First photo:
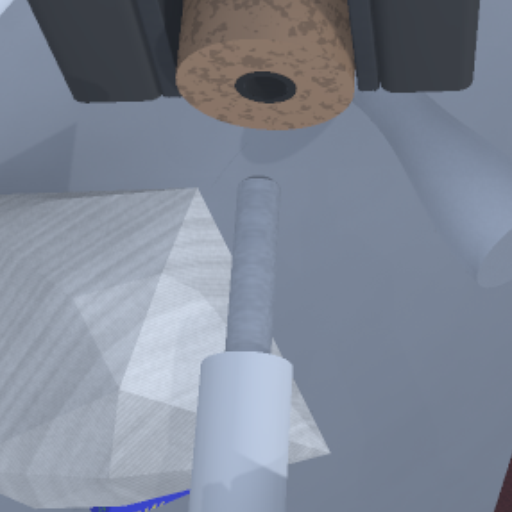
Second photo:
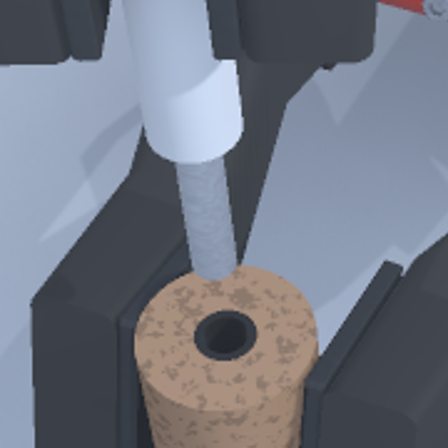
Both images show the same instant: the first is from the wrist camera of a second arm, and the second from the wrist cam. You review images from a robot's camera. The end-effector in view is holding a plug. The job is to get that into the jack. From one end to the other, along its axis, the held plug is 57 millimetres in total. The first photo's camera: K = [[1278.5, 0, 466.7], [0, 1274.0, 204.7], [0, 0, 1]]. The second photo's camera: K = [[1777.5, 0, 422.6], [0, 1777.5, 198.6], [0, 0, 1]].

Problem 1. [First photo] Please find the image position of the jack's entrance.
[265, 87]

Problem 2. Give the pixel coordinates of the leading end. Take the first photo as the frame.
[259, 182]

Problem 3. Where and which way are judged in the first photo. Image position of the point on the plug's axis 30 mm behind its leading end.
[237, 503]

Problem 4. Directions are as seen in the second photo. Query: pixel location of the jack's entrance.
[225, 335]

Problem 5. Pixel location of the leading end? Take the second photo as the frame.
[215, 266]

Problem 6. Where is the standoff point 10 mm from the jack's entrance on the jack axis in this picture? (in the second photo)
[215, 267]

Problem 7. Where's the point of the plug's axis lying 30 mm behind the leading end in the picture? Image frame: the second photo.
[178, 19]

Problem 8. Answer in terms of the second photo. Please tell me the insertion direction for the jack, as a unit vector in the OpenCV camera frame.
[0.01, 0.66, 0.75]

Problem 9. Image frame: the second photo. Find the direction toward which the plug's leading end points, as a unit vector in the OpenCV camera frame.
[0.01, 0.66, 0.75]

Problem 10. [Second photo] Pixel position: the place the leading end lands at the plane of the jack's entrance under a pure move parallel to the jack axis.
[225, 336]

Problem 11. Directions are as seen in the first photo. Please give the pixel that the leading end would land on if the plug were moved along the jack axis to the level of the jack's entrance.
[266, 87]

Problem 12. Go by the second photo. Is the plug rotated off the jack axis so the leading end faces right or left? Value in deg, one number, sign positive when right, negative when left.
0

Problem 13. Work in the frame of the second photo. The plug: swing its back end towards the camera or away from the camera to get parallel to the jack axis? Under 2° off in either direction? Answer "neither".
neither

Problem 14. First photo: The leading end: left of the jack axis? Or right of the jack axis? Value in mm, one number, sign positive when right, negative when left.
0
